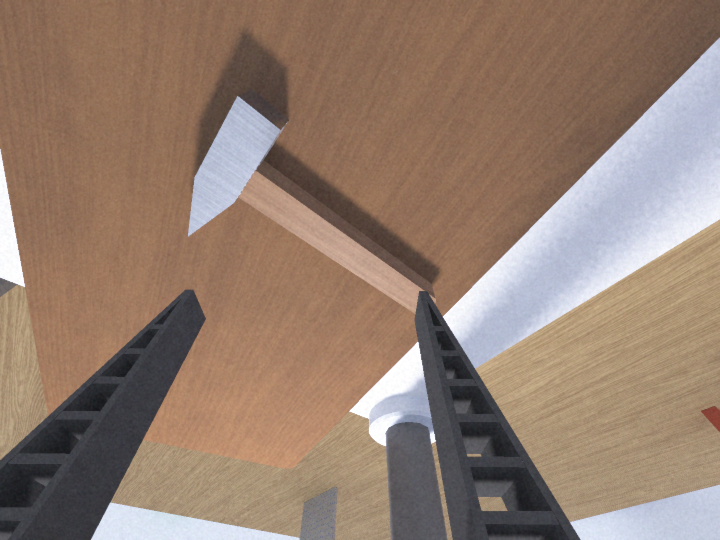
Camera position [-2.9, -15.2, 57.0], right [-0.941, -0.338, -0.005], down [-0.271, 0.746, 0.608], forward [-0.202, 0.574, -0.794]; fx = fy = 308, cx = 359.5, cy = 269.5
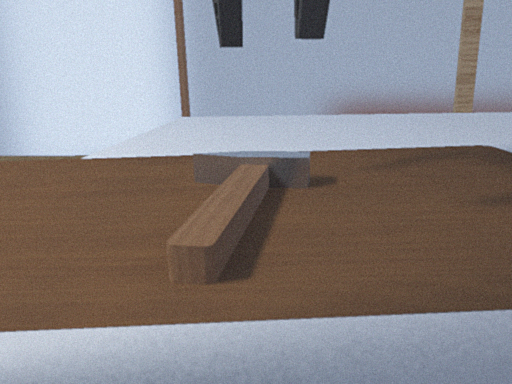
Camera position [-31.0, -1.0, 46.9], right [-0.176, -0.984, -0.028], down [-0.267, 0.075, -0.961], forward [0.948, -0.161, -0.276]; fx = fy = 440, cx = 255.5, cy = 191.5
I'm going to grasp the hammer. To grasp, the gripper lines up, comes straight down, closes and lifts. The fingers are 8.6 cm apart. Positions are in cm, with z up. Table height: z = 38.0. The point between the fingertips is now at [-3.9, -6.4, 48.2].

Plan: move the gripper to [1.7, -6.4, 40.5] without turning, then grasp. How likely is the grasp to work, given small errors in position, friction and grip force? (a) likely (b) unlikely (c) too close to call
c

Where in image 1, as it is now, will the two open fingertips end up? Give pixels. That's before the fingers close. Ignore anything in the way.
[153, 184] and [306, 185]

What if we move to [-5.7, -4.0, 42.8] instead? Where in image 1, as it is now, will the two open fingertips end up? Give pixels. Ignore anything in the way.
[268, 277] and [413, 278]

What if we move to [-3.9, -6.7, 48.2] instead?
[200, 299] and [420, 300]

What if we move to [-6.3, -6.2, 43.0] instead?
[286, 251] and [442, 252]

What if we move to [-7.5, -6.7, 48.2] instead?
[291, 320] and [499, 322]

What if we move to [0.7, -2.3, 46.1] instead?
[117, 309] and [290, 310]

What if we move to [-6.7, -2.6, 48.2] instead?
[258, 372] and [435, 374]

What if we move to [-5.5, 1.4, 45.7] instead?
[240, 368] and [379, 369]

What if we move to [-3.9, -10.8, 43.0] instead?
[252, 156] and [444, 157]
